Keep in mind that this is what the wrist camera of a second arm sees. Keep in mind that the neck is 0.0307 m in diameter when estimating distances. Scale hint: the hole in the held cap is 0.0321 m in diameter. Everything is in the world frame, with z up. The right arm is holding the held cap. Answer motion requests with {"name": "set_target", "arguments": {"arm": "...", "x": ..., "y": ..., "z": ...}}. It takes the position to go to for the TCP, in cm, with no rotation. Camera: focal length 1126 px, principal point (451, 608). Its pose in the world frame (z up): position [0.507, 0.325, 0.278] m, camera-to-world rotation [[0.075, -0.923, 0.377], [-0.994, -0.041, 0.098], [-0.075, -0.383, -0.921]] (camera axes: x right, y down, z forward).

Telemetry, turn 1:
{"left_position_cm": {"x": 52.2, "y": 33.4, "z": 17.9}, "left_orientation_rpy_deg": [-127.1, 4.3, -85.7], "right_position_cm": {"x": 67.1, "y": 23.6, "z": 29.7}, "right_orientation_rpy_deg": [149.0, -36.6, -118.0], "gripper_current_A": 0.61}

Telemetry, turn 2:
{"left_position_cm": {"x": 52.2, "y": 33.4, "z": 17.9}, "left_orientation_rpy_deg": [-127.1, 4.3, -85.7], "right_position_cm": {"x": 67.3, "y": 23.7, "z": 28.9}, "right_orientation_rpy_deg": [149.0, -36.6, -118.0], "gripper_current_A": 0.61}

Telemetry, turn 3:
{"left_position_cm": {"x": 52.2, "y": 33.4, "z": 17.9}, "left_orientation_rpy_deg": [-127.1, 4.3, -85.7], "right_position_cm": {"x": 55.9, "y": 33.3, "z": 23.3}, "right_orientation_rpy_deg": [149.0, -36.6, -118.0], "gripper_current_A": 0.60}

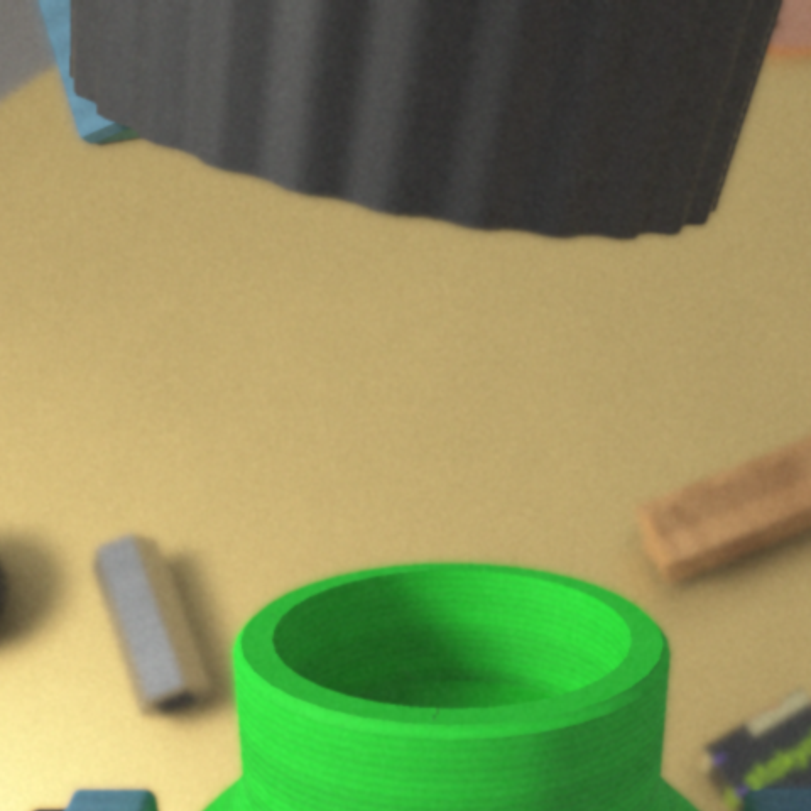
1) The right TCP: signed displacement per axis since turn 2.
{"x": -11.4, "y": 9.6, "z": -5.6}

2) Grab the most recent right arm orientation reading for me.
[149.0, -36.6, -118.0]

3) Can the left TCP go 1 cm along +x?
{"name": "set_target", "arguments": {"arm": "left", "x": 53.2, "y": 33.4, "z": 17.9}}
